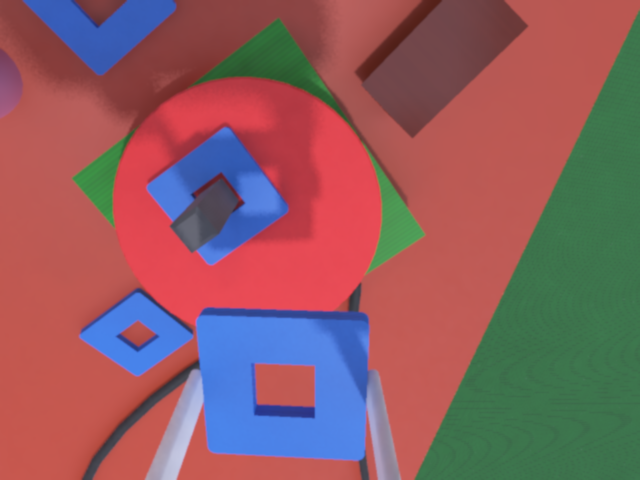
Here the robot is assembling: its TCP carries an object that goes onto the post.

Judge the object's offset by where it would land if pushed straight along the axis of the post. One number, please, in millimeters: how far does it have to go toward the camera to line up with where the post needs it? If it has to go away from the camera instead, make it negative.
+16.8 mm
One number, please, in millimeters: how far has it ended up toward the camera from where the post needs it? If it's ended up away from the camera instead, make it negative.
-16.8 mm
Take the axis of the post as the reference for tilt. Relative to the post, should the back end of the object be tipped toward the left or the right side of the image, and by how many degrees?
Toward the right side, 4 degrees
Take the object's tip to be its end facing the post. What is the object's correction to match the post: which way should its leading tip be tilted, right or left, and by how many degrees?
Left, 4 degrees
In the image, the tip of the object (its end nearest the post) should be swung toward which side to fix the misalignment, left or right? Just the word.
left
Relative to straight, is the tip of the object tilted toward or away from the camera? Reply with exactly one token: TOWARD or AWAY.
TOWARD
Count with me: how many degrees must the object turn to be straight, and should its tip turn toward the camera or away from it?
5 degrees, away from the camera.
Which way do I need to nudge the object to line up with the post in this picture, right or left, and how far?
Left, 35.9 mm
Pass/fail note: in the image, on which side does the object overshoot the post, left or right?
Right
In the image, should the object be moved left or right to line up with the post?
Left
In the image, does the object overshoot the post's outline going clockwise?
Yes.
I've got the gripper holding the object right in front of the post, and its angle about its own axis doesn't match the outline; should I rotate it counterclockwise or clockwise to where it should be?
Rotate it 35° counterclockwise.
